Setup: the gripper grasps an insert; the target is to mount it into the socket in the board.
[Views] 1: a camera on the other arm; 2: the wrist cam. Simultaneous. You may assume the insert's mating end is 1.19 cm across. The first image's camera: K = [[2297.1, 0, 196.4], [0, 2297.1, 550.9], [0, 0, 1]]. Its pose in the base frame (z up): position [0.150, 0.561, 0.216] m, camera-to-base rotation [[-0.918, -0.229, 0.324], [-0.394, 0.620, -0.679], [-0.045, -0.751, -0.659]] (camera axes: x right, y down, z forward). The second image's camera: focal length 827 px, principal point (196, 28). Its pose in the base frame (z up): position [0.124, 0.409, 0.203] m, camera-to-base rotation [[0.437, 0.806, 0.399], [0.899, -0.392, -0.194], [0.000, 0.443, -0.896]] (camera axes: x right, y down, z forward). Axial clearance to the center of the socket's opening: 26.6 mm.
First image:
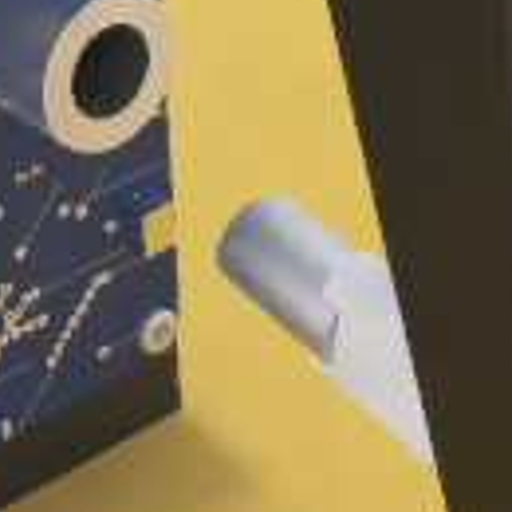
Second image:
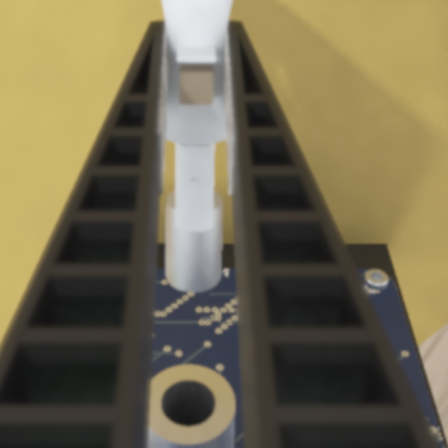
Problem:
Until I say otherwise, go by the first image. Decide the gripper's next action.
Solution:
Tilt the insert's rear end 8° toward the top of the picture and 7° nearer to the camera, pivoting on its tip. Move the insert 8.2 mm toward the top of the picture and 6.5 mm nearer to the camera. Then guide it straight in.
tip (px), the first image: (252, 234)
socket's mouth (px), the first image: (110, 72)
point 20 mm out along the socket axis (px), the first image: (219, 133)
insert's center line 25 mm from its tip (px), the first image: (398, 356)
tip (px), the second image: (193, 277)
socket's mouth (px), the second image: (188, 402)
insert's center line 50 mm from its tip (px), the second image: (196, 58)
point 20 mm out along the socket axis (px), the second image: (188, 336)
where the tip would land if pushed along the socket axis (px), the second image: (193, 364)
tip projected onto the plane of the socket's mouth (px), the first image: (109, 149)
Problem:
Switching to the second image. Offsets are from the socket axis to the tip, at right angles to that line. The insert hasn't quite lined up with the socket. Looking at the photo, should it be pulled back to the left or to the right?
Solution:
It should be pulled back to the left.
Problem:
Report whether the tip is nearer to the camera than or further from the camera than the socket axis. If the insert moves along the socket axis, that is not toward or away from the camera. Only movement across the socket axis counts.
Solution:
further
